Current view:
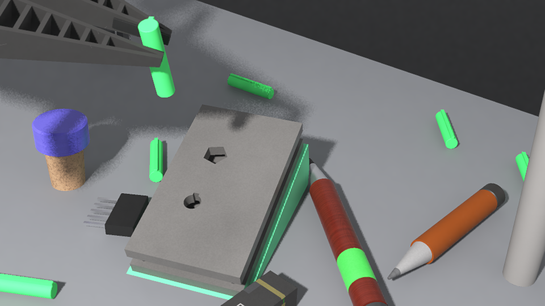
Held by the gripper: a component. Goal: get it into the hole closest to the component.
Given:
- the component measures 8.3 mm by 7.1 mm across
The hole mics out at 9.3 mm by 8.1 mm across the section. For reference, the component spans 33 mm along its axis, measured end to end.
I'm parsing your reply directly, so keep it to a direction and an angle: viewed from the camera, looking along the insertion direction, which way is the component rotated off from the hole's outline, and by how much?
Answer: counterclockwise 9°

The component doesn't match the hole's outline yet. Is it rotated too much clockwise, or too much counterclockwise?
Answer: It's rotated too much counterclockwise.

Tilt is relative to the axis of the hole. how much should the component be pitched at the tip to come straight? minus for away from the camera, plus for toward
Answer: +3°

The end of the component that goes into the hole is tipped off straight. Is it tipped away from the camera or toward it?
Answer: away

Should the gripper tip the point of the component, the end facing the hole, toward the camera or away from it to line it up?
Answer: Toward the camera
